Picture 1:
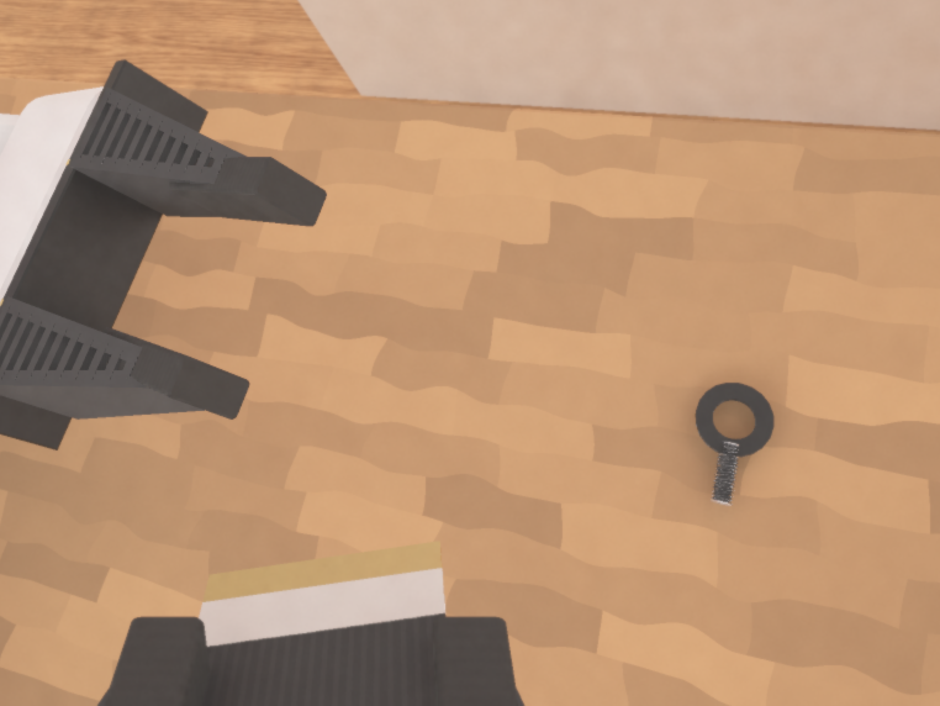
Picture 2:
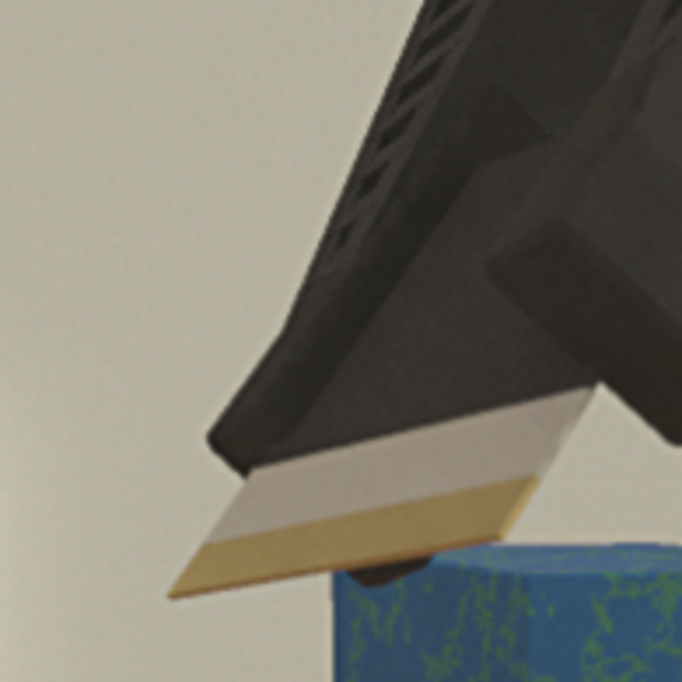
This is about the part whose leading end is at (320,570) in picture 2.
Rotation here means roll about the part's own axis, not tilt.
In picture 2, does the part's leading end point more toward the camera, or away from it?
Toward
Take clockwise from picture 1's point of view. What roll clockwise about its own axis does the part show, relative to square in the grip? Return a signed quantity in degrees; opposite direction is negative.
-10.9
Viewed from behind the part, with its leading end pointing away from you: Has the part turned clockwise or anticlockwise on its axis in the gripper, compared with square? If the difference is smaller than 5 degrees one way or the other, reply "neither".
Anticlockwise
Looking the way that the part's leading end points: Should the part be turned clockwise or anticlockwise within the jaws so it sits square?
Clockwise
